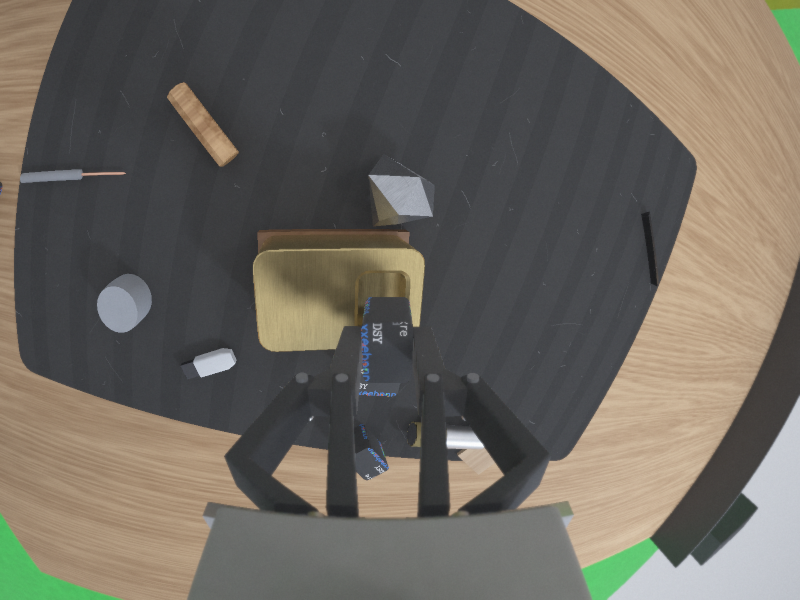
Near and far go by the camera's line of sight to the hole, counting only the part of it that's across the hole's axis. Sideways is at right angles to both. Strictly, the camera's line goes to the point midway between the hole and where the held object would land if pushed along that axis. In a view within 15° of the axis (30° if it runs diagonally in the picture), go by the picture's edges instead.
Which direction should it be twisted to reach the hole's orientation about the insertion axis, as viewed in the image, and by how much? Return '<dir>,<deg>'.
clockwise,3.0
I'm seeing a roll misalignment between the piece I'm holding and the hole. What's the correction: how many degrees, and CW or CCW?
3.0° CW
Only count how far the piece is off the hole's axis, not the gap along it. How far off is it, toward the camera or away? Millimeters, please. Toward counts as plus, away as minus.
-8 mm
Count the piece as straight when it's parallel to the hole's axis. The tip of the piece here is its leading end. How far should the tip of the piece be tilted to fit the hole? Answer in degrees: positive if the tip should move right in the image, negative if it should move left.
-12.7°
